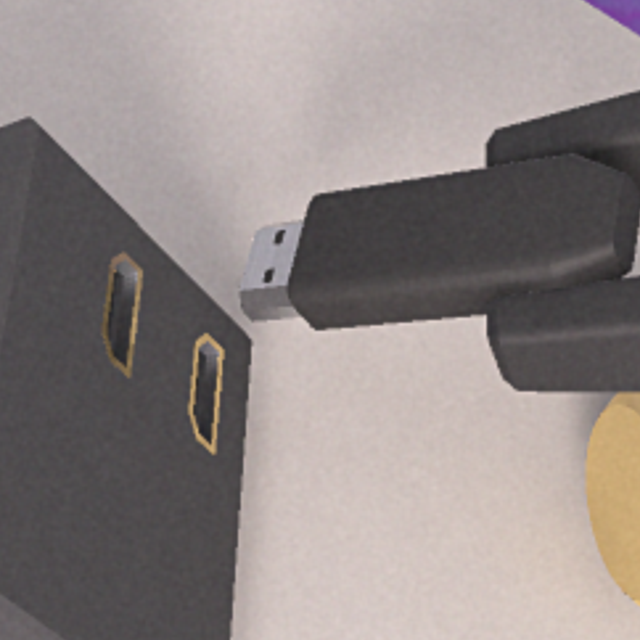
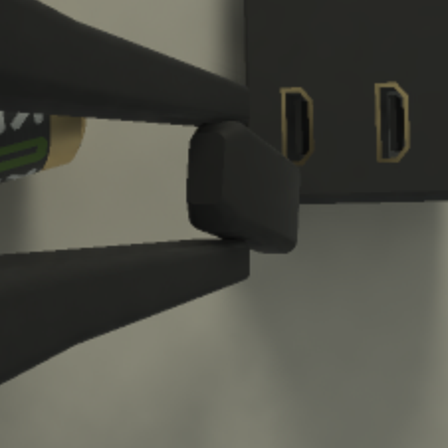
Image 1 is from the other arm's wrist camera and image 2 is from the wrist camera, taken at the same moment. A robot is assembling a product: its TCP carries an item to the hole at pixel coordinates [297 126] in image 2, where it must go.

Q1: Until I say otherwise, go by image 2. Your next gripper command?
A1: Tilt the item's tail end 10° down in the image, pivoting on its leading end. Move the item 18.2 mm up in the image. Then push it straight in.
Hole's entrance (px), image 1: (205, 388)
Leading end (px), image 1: (254, 269)
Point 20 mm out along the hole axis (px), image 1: (348, 355)
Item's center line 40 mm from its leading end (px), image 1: (549, 232)
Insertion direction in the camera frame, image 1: [-0.75, 0.24, 0.61]
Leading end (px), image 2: (288, 214)
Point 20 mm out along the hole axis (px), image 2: (269, 120)
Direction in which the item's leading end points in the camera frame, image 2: [0.27, 0.18, 0.95]
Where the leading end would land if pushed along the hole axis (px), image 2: (295, 214)
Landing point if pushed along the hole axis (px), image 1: (219, 279)
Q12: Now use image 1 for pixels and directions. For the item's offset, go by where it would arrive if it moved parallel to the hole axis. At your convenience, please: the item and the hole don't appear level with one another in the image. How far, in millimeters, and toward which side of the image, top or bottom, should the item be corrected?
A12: Toward the bottom, 13.6 mm
